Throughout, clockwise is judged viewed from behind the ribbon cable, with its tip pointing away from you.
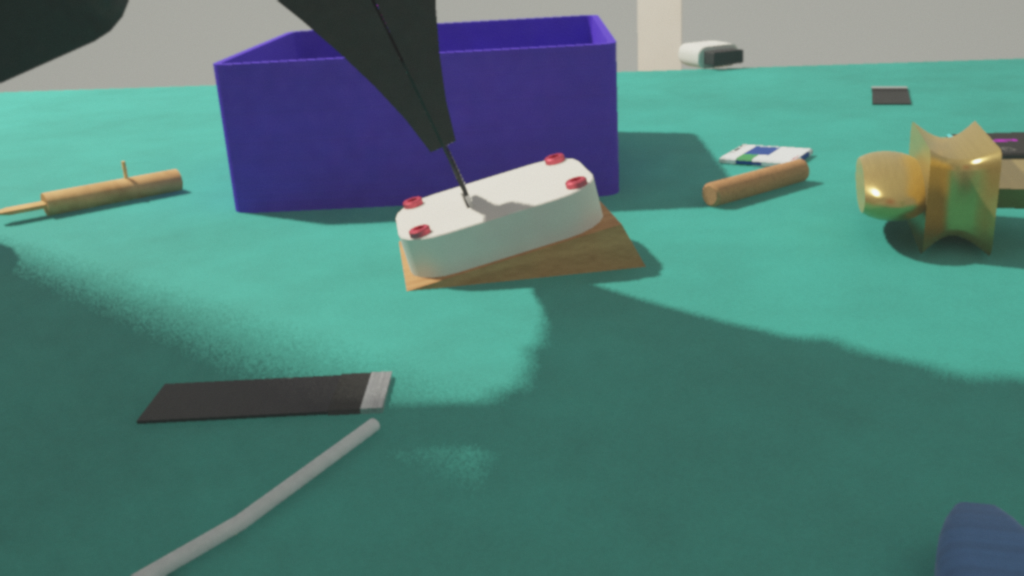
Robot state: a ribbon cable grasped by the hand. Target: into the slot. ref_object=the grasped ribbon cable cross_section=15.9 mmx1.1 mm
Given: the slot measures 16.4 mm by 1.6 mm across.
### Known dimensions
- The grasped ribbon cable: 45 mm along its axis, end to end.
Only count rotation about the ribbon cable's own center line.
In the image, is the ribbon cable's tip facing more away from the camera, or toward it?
away
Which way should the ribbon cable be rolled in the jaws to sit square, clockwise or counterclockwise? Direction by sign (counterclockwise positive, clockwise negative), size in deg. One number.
0.0
